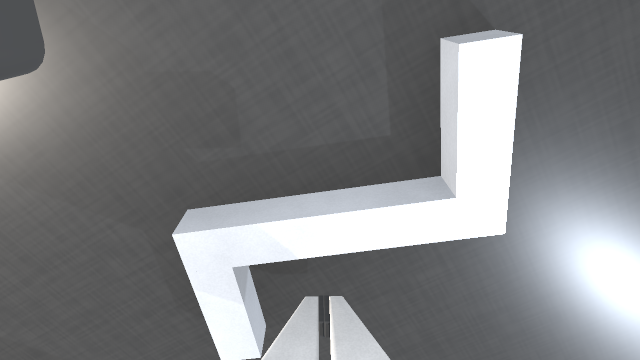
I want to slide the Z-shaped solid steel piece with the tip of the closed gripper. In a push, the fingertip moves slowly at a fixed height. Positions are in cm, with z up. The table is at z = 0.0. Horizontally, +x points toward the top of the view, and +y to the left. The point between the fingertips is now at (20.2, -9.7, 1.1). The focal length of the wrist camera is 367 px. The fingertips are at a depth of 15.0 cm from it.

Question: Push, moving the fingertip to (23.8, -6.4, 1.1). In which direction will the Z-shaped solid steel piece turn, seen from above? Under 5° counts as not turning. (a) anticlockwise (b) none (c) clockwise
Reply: c

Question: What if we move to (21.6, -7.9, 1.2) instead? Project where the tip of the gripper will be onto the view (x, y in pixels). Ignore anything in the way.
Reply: (277, 278)
